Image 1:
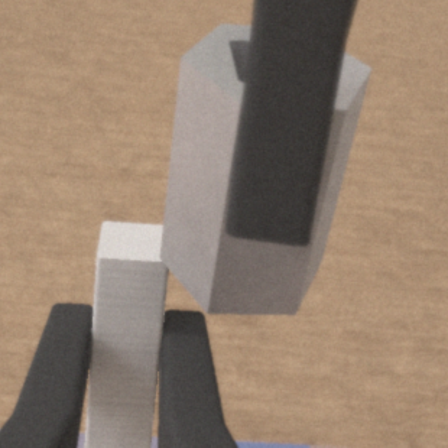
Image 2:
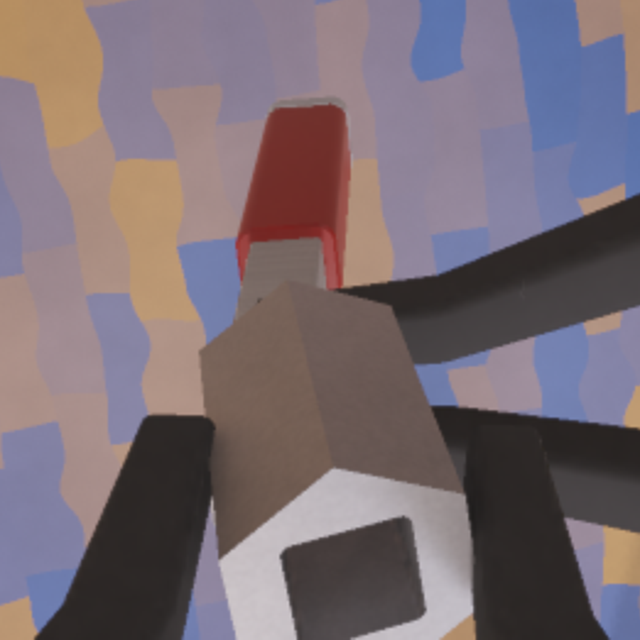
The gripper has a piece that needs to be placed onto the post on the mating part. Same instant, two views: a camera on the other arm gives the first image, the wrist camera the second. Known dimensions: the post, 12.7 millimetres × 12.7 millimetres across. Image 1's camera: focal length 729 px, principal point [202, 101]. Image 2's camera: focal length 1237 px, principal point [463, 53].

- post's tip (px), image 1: [134, 240]
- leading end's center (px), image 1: [241, 261]
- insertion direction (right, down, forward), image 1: [-0.10, 0.94, 0.33]
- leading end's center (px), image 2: [304, 373]
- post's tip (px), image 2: [255, 486]
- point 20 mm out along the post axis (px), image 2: [238, 596]
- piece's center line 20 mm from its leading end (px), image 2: [327, 470]
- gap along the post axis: 0.25 cm
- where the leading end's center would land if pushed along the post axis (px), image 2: [306, 363]
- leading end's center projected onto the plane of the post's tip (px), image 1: [239, 274]
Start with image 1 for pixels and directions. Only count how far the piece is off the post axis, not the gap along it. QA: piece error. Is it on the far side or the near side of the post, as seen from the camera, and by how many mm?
Near side, 7.0 mm
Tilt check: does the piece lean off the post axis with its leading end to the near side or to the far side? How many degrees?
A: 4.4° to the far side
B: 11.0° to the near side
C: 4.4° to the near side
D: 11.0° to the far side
D
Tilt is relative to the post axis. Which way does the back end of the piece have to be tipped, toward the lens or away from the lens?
Away from the lens
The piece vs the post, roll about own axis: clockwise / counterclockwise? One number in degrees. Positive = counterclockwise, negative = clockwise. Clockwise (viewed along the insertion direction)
3.4
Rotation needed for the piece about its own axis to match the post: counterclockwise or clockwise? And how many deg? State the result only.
clockwise, 3.4°
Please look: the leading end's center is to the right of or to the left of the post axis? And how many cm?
right, 1.90 cm
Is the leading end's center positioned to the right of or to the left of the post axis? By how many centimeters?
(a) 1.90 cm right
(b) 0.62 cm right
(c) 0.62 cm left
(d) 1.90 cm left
a
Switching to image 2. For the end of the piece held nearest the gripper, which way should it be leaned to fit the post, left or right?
left
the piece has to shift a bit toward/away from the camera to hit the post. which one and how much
away, 19.8 mm
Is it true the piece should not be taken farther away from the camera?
No
